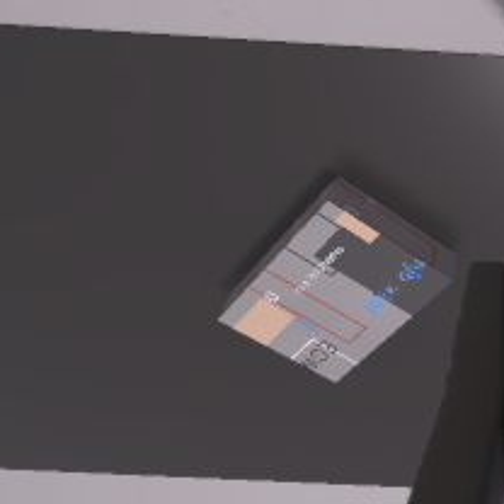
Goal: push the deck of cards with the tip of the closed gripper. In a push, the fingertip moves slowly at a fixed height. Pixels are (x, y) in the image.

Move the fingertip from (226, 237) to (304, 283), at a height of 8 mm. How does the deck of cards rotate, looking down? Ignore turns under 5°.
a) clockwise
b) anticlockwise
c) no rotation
b
